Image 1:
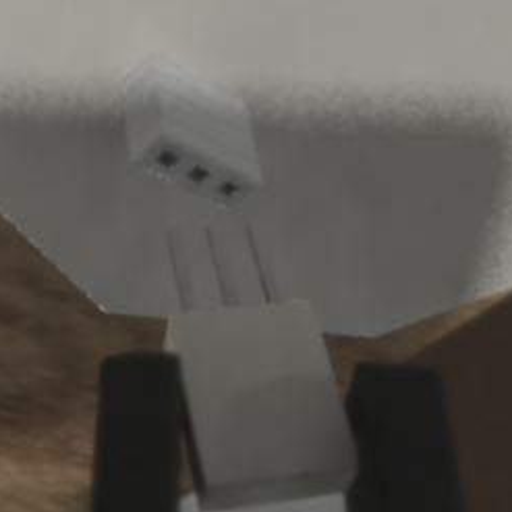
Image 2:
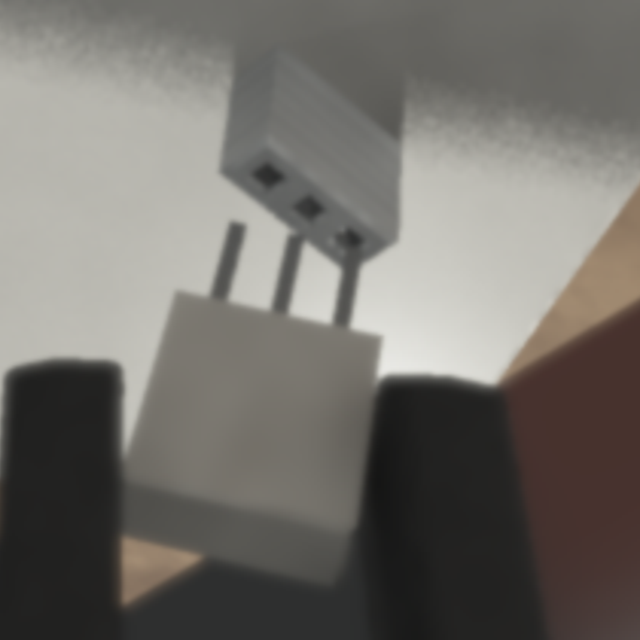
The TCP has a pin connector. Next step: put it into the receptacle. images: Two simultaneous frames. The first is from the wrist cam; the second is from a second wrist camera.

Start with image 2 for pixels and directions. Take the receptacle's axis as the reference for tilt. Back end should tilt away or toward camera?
away

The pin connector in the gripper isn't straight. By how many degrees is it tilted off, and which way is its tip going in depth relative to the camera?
4°, tip away from the camera

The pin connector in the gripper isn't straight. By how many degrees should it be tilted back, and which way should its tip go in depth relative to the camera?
4°, tip toward the camera

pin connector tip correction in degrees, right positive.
-4

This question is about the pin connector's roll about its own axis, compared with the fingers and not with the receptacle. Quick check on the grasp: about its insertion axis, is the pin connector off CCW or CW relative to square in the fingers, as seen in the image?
CW

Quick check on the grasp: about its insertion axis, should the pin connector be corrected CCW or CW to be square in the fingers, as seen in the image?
CCW

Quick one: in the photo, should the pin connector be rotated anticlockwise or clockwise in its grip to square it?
It should be rotated anticlockwise in its grip.

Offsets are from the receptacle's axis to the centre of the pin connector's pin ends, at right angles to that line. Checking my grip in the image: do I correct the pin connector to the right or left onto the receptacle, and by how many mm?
Right, 0.7 mm

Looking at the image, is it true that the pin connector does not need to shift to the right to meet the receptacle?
No

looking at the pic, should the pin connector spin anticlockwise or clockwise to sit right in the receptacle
clockwise

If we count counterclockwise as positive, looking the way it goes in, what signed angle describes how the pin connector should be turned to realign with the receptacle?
-36°

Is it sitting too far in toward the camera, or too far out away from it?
Too far in toward the camera
